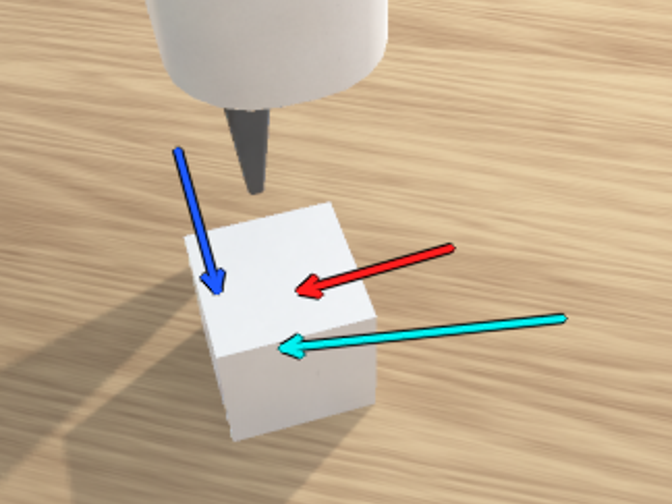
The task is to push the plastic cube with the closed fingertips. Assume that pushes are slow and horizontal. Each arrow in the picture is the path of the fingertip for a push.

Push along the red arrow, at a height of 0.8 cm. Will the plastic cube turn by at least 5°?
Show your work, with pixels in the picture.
The push goes from (450, 248) to (300, 290).
In the picture, it goes mostly left.
The center of mass is at (281, 321). Projected to the push's height, it's at (284, 347).
The push's line passes above the center of mass.
Pushing left, above the center of mass, turns it counterclockwise.
Answer: Yes
